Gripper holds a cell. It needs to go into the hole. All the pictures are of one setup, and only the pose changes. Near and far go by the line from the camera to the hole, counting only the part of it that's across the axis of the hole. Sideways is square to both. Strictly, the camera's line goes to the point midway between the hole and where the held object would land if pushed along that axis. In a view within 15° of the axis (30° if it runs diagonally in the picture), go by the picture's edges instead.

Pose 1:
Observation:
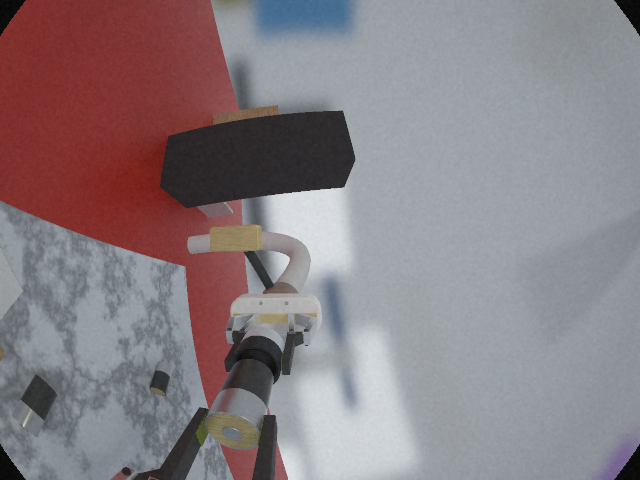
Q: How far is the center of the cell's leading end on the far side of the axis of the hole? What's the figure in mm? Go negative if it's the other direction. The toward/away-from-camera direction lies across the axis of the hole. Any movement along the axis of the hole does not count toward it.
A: 0.0
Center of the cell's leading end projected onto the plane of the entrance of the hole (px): (255, 368)

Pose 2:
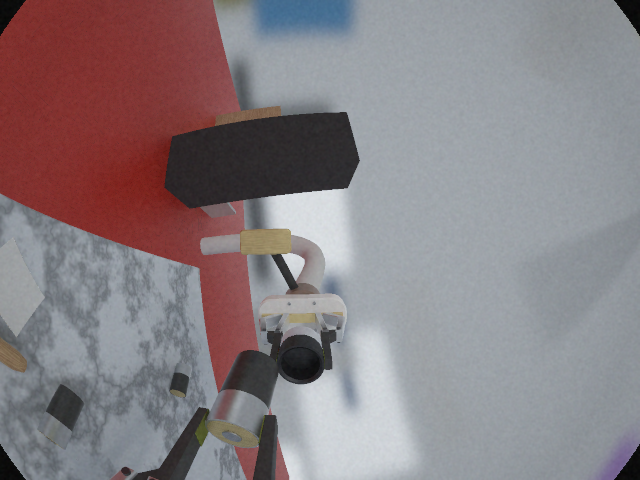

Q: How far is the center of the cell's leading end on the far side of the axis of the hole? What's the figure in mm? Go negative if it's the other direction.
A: -8.9
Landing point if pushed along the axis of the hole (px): (263, 349)

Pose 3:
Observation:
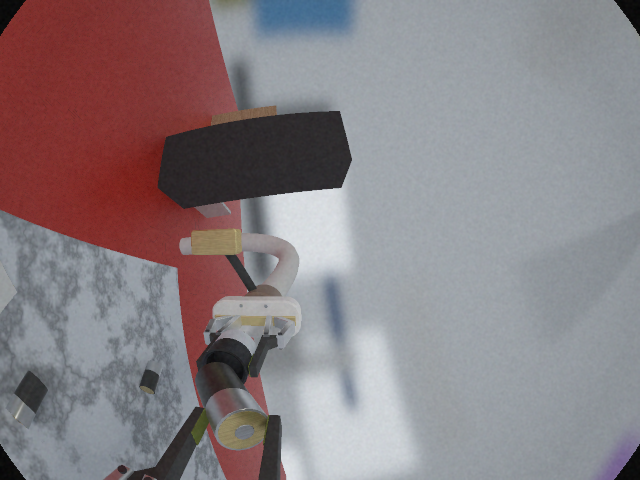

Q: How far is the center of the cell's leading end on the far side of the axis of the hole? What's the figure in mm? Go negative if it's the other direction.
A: -2.6
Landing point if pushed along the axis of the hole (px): (223, 367)

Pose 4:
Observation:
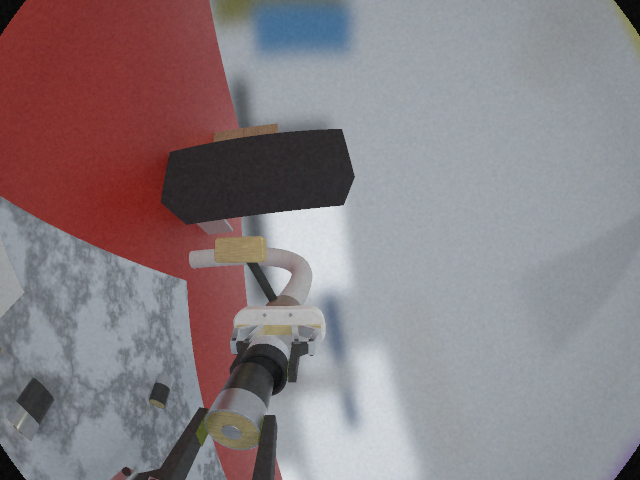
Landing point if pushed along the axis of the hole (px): (254, 375)

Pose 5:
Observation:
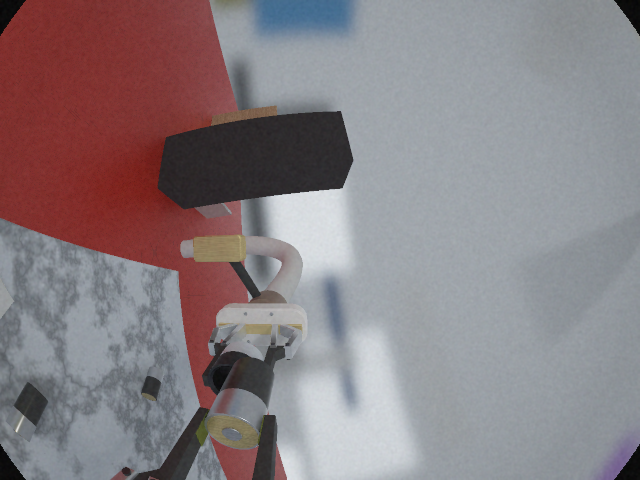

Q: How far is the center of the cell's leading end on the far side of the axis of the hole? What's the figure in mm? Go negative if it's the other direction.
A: -21.2
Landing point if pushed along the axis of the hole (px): (253, 373)

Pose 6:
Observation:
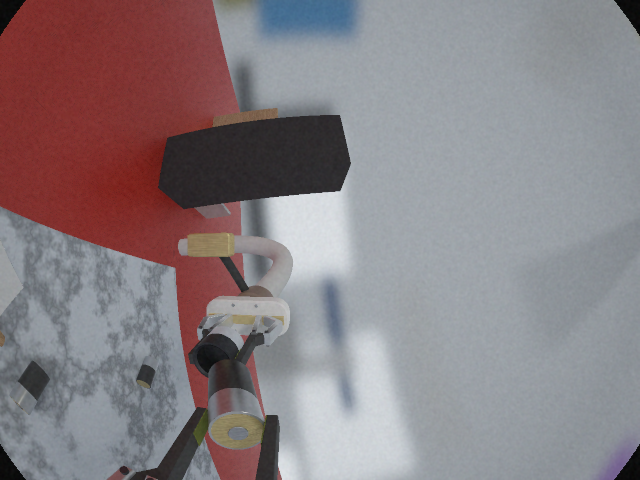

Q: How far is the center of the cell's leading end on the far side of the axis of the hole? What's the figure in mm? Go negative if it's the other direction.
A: -21.8
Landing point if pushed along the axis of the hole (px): (239, 358)

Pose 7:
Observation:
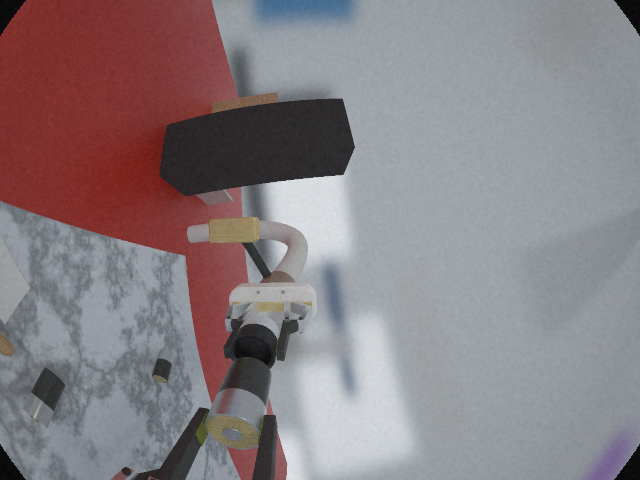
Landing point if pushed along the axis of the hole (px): (256, 355)

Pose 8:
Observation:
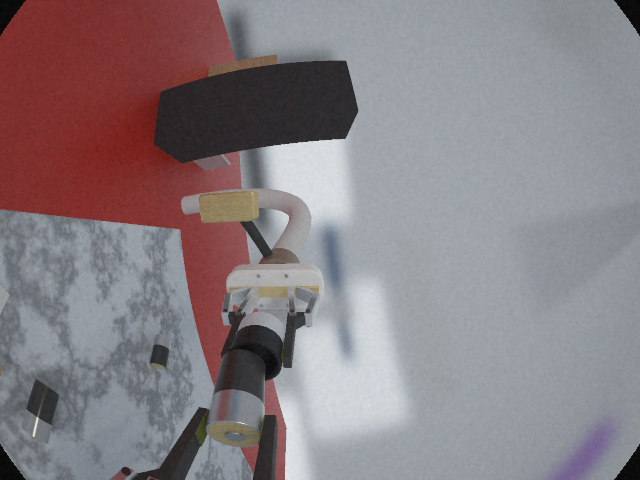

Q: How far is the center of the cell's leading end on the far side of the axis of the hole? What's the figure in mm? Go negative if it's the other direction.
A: 2.8
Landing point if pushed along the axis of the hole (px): (244, 362)
